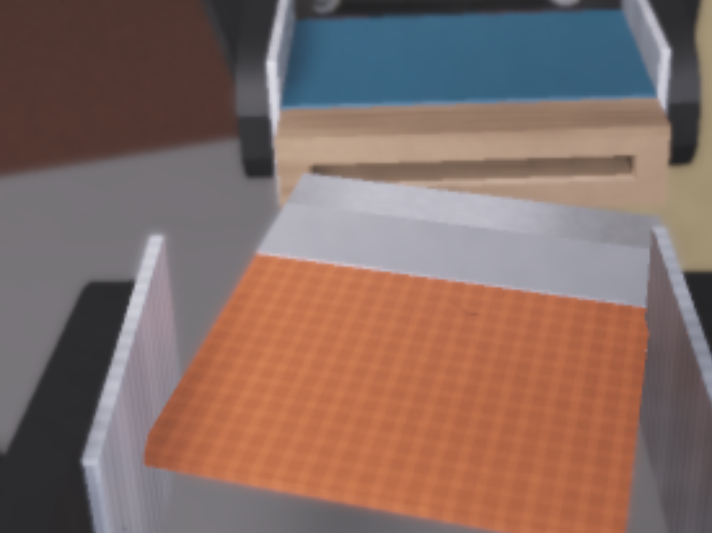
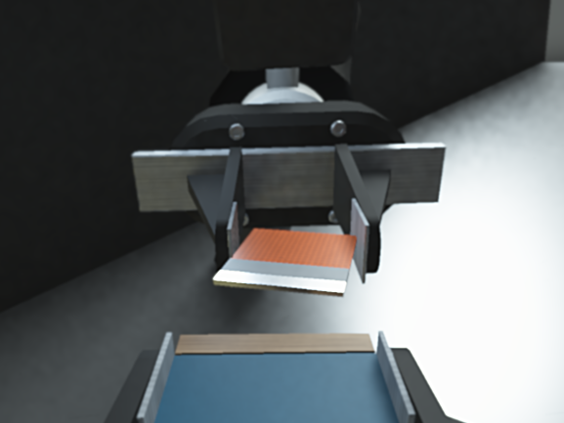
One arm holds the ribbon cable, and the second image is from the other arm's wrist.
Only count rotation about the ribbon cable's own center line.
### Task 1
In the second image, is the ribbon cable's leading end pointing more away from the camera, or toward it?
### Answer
toward
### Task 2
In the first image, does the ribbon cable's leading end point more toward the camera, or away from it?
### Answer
away
